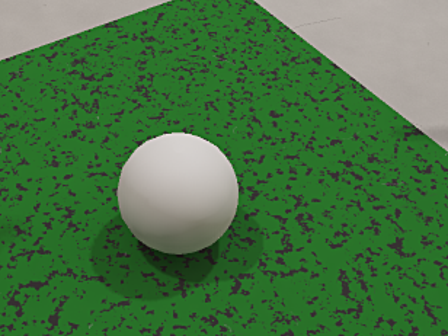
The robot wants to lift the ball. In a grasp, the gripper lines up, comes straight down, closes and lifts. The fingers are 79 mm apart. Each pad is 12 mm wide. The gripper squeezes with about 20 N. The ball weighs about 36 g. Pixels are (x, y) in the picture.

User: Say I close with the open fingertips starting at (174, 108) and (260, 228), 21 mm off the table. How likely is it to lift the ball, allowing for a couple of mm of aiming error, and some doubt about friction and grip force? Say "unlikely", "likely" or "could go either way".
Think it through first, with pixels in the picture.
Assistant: Way in: clear.
The fingers overlap it by 20 mm from their tips.
They only catch its edge, so the first finger pushes it aside.
Answer: unlikely
